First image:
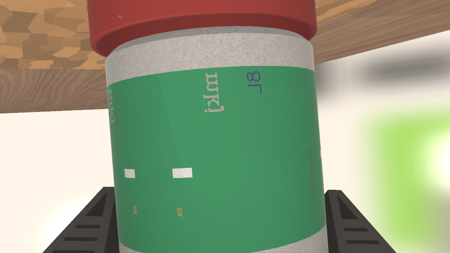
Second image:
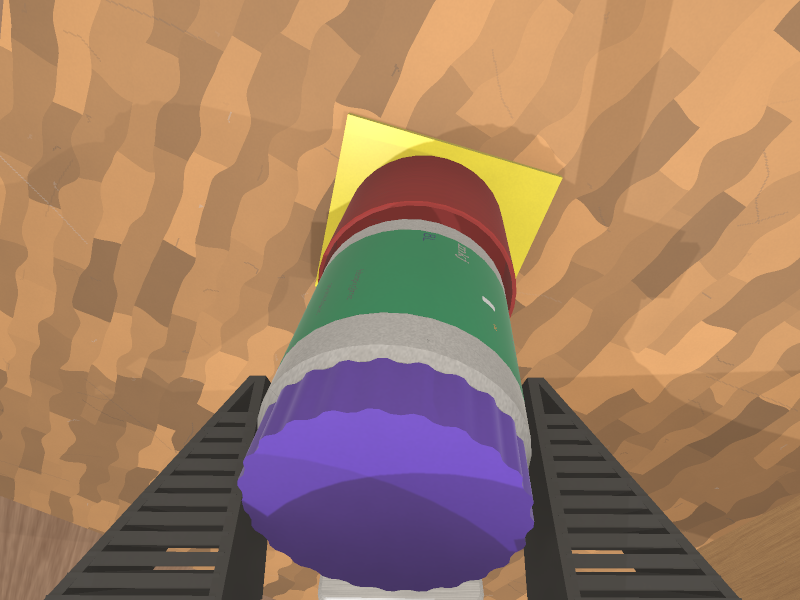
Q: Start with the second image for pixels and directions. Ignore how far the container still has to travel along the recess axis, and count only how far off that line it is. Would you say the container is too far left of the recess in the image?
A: Yes

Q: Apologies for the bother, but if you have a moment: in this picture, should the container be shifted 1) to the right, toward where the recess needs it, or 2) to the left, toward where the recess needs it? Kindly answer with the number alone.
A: 1

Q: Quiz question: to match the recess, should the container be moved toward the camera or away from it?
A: Toward it

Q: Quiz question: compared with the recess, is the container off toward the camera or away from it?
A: Away from it
